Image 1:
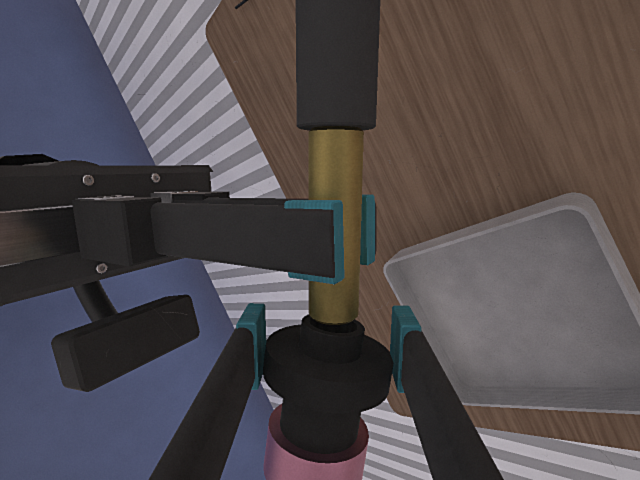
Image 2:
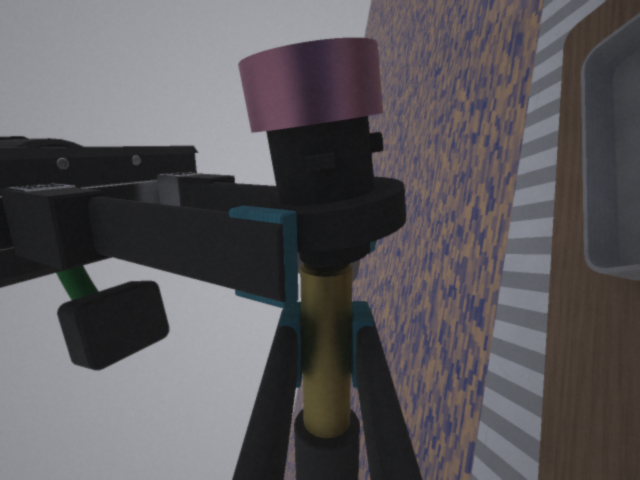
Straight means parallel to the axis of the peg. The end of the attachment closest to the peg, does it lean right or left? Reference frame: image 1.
It leans right.

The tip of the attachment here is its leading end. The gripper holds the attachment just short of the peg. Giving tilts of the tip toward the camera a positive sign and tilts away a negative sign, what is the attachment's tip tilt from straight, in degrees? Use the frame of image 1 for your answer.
-5°

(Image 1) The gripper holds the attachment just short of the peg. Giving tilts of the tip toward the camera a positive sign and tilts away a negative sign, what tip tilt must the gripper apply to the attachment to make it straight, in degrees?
+5°

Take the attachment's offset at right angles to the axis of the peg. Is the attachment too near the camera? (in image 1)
No

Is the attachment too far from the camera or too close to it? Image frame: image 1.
Too far from the camera, by 3.2 mm.

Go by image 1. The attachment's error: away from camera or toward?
Away from the camera.
